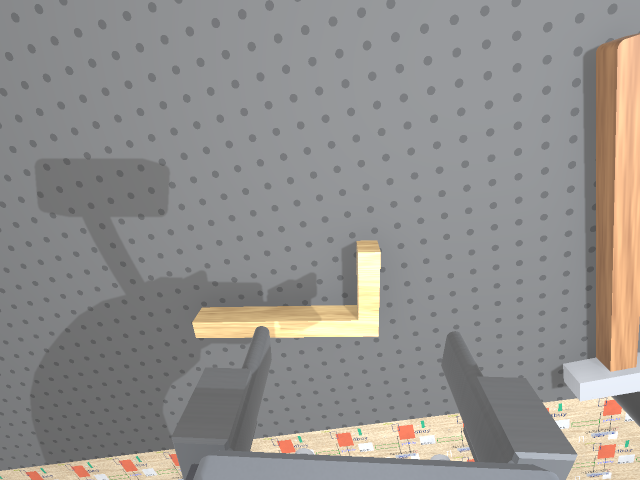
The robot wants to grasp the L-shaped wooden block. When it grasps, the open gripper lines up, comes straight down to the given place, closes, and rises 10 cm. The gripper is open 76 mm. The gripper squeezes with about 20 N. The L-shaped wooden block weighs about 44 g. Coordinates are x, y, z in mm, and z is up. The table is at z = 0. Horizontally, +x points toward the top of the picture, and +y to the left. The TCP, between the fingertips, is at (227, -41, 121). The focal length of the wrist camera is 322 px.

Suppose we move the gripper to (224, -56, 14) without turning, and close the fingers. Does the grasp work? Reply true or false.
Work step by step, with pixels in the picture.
Open fingertips: (317, 250) and (419, 252)
Their height above the table: 14 mm
Way in: clear.
The fingers overlap it by 7 mm from their tips.
Width at the pads: 16 mm
Once gripped, the pads press on it head-on.
Weight: about 44 g
Center of mass: (308, 310), 72 mm horizontally from the middle of where it's gripped
The pads can hold that.
Answer: true

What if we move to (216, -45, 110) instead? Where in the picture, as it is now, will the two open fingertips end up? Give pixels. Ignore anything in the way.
(285, 348) and (441, 352)

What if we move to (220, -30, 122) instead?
(247, 358) and (416, 363)

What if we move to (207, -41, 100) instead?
(280, 347) and (425, 351)

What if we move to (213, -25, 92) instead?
(252, 328) and (392, 332)
